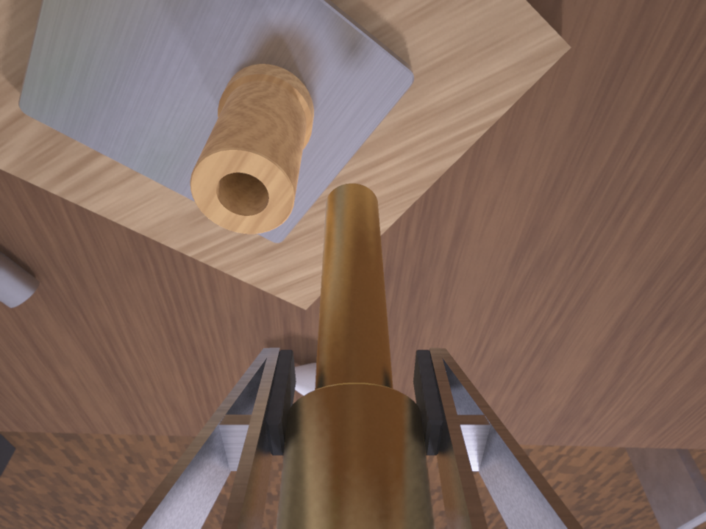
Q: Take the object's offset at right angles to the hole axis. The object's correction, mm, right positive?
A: -29 mm

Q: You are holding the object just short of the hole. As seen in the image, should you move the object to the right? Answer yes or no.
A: No

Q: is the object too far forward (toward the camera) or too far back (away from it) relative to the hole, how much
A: too far forward, 8 mm
